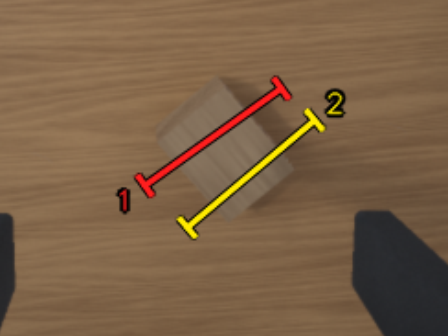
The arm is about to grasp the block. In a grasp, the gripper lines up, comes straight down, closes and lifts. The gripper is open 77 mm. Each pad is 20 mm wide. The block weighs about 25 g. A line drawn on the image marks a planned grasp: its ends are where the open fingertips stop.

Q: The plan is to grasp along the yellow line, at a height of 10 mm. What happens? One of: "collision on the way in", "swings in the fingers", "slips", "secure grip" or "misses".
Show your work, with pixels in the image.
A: Open fingertips: (187, 227) and (314, 120)
Way in: clear.
The fingers overlap it by 12 mm from their tips.
Width at the pads: 37 mm
Once gripped, the pads press on it head-on.
Weight: about 25 g
Center of mass: (222, 146), 19 mm horizontally from the middle of where it's gripped
The pads can hold that.
Answer: secure grip
